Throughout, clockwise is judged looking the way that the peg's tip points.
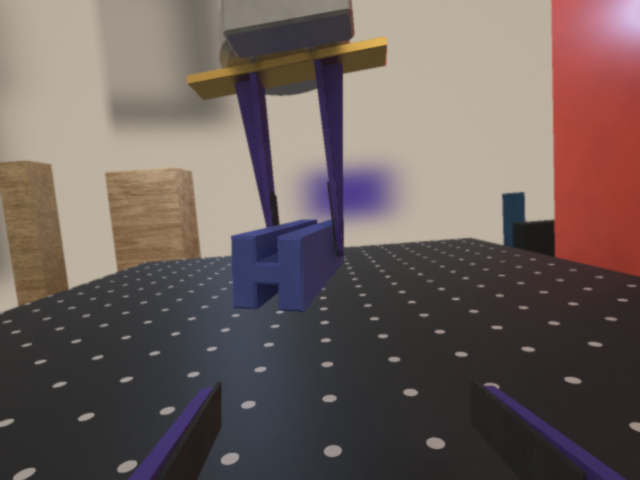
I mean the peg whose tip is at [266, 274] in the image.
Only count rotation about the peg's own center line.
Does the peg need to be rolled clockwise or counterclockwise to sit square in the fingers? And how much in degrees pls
Clockwise, 8°

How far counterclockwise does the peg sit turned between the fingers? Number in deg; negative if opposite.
8

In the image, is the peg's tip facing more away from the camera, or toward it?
Toward
